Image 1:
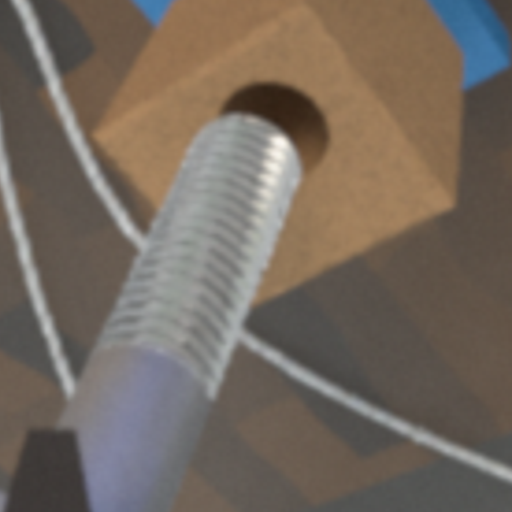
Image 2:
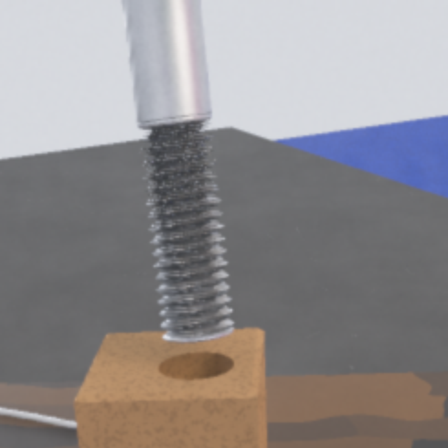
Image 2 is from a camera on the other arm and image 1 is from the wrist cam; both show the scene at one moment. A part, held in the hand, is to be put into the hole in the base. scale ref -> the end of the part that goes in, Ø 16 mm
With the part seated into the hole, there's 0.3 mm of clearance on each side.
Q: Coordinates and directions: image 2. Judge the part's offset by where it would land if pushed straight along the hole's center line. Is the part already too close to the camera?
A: No
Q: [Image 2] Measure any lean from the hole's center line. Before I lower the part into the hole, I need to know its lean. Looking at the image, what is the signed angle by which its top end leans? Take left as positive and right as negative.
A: 2.9°
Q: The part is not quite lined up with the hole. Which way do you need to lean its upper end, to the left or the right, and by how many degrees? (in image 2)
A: To the right, 2.9°
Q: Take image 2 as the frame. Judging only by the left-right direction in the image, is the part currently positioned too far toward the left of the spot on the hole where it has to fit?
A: No
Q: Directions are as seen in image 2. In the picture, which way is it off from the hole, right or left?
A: right
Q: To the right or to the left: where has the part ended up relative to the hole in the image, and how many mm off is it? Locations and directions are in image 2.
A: To the right, 0.9 mm
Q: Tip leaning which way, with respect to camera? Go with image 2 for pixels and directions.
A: Toward the camera.
